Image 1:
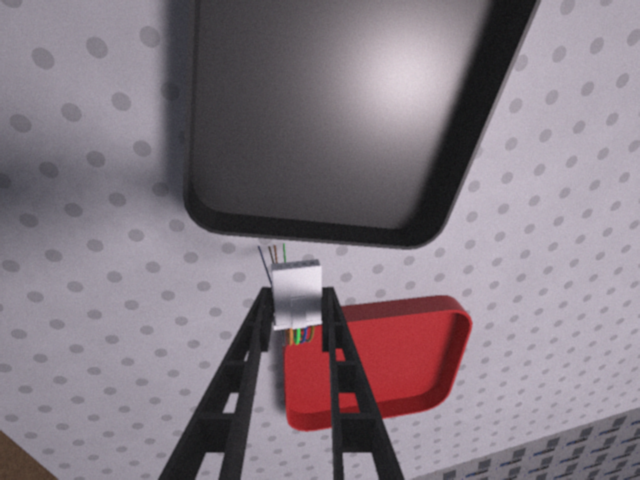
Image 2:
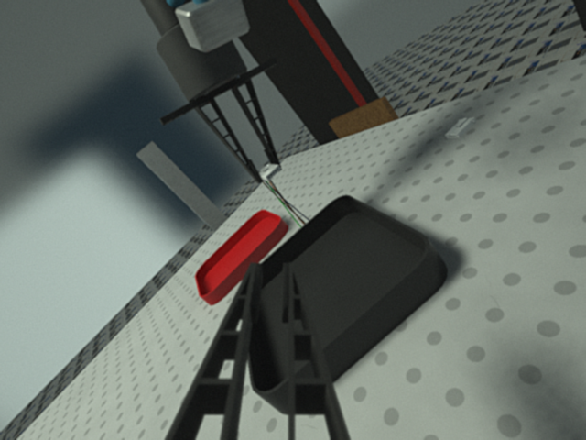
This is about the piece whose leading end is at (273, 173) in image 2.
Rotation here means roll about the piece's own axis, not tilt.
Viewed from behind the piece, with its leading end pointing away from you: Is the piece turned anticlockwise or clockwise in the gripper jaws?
Clockwise
